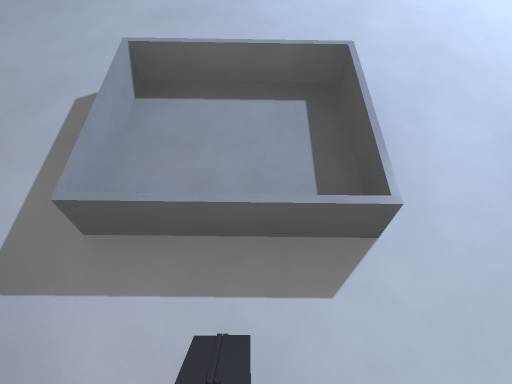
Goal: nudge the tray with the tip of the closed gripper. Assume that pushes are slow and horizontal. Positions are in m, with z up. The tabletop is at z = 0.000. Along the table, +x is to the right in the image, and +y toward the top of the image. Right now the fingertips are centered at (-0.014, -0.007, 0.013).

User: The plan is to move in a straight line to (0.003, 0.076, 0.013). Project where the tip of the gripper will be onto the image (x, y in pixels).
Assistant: (265, 170)

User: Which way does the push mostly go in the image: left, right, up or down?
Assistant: up

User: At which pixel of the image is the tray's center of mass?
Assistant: (235, 133)

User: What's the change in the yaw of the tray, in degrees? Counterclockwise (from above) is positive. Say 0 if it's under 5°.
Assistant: 9
